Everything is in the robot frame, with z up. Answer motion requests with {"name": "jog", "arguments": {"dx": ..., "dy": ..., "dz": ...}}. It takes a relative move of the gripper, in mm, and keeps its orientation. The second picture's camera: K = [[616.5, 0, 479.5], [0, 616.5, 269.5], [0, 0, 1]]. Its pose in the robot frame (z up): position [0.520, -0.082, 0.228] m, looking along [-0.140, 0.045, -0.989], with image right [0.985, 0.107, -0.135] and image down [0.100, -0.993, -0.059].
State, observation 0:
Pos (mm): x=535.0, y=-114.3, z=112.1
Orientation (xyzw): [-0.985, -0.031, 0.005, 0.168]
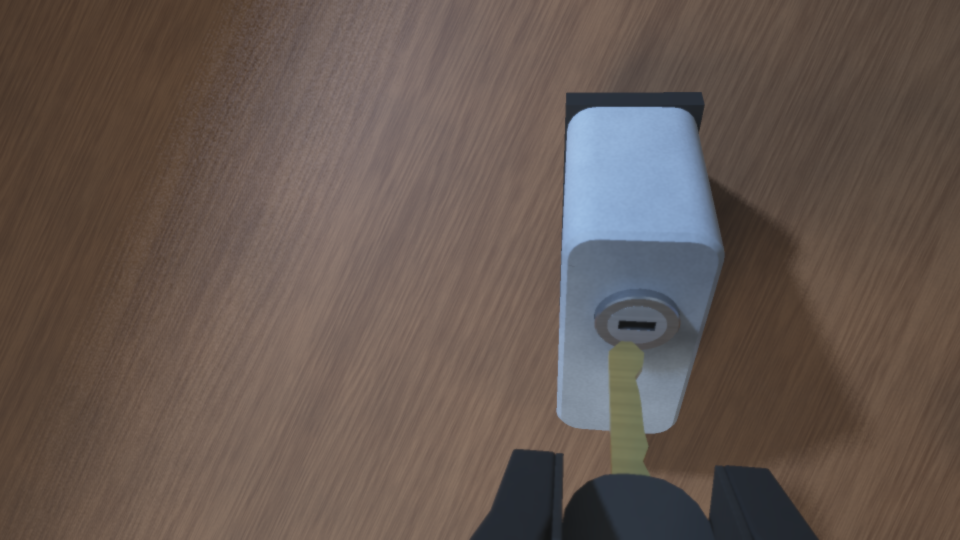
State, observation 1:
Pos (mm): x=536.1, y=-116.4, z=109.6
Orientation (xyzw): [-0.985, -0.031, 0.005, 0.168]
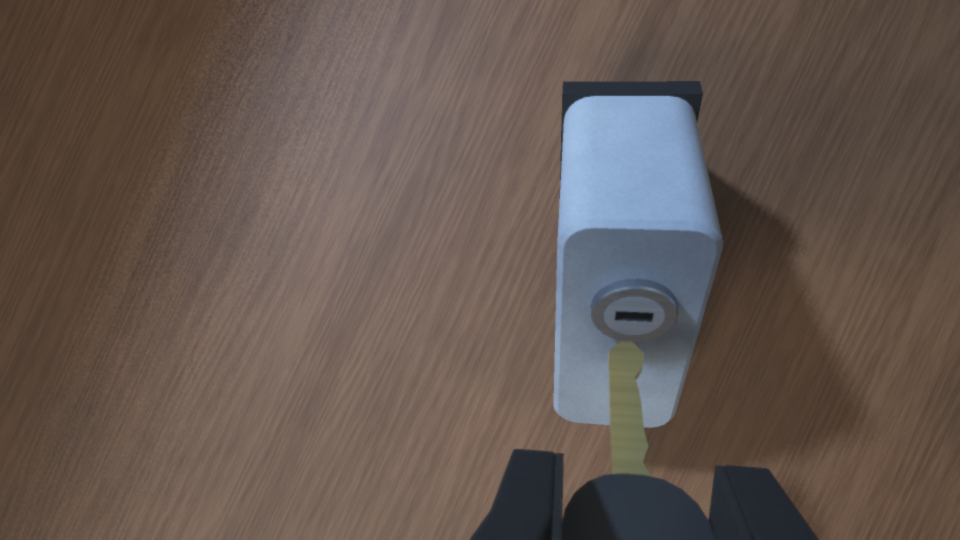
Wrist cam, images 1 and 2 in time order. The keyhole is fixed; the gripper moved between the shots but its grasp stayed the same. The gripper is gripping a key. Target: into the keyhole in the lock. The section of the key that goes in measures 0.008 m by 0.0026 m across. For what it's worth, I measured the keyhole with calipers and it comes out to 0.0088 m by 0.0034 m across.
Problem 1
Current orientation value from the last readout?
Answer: [-0.985, -0.031, 0.005, 0.168]
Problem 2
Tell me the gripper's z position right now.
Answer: 109.6 mm
